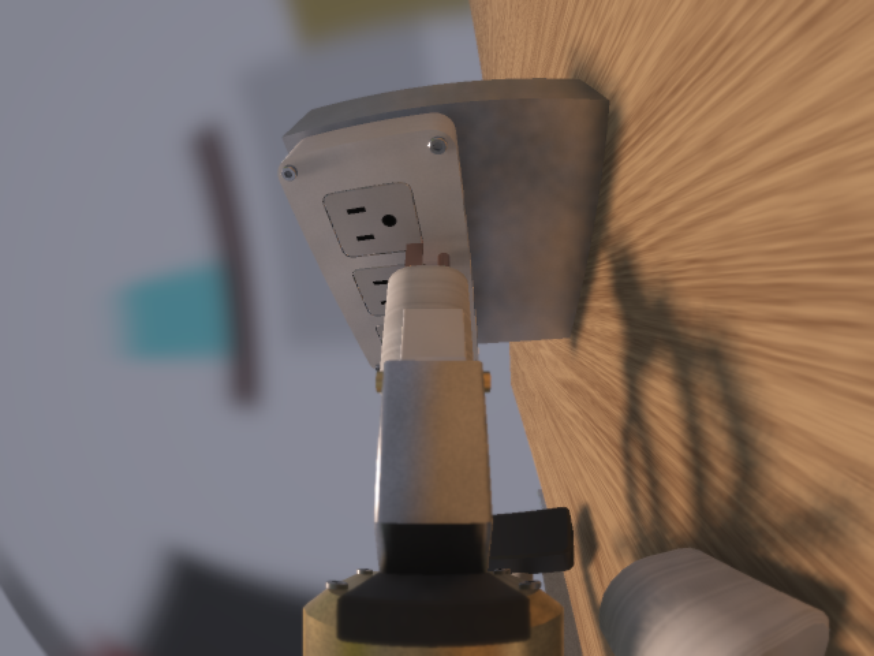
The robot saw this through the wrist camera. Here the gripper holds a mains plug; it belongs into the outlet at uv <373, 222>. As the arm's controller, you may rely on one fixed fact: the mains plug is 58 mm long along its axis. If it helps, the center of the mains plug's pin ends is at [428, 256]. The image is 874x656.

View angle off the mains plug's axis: 45.1 degrees
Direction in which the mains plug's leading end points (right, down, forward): [0.00, -0.84, 0.55]
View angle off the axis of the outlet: 36.4 degrees
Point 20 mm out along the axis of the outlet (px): [364, 257]

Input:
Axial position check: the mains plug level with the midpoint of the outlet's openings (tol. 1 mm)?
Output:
Yes
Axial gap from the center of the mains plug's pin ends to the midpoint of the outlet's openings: 0.0006 m
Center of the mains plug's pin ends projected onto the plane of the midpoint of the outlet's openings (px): [428, 255]

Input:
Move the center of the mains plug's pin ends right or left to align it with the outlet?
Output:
Left

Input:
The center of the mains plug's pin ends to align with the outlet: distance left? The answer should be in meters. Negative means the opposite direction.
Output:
0.0227

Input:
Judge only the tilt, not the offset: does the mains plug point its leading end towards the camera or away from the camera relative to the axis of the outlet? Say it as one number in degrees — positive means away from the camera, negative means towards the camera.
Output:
-4.4

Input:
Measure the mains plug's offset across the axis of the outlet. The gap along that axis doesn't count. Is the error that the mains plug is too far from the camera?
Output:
Yes

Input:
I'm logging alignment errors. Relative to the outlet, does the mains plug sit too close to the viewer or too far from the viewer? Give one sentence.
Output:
It sits too far from the viewer.

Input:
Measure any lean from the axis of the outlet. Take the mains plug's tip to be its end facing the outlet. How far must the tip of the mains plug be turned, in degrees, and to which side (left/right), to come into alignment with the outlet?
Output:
3.1 degrees, right

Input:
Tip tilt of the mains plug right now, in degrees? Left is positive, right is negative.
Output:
+3.1°

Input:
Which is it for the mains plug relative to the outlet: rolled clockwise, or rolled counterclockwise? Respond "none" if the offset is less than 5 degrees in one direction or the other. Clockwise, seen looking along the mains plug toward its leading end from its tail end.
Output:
Clockwise
